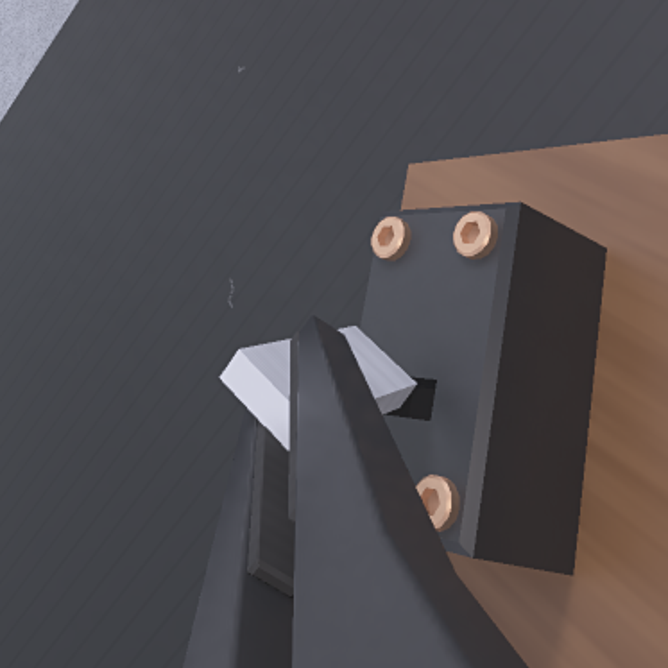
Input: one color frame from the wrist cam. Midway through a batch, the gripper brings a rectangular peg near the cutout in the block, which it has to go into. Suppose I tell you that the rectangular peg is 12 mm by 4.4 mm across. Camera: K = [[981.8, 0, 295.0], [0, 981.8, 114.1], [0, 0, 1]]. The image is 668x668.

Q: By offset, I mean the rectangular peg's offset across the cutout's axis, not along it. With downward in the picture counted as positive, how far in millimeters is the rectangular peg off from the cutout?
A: -3.0 mm

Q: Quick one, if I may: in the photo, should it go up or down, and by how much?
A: Down, 3.0 mm

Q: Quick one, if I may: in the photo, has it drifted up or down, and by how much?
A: Up, 3.0 mm

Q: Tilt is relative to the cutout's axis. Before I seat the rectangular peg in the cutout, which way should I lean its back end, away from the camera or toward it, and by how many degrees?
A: Away from the camera, by 21.3 degrees.

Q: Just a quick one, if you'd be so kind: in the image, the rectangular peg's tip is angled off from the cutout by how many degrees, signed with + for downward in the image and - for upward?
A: -15.0°

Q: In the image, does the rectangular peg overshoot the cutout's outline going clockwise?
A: Yes.

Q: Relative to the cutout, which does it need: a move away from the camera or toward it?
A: away

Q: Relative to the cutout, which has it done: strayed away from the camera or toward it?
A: toward

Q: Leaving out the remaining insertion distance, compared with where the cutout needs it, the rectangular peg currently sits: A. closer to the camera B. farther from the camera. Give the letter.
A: A
